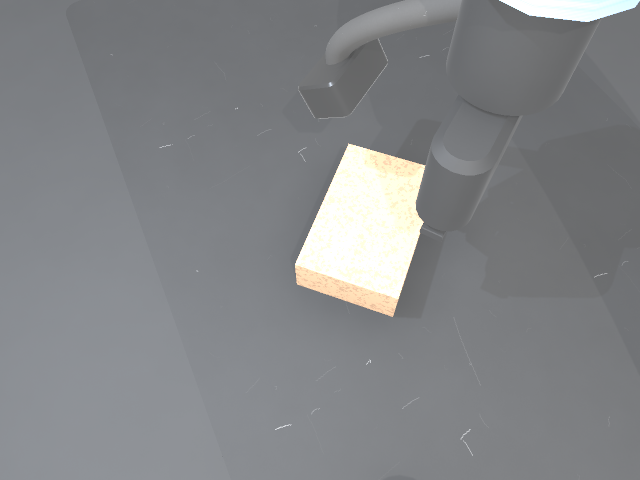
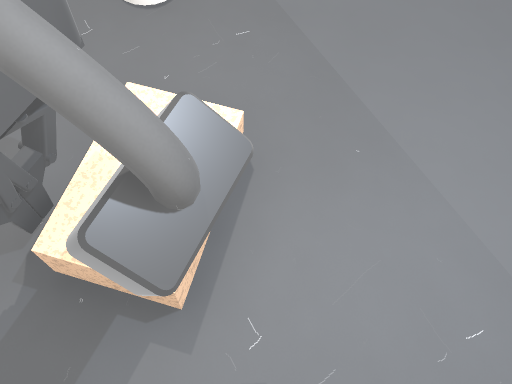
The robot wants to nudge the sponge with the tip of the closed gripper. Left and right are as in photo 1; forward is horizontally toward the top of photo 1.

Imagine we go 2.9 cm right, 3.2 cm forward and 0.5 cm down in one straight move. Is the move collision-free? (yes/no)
yes
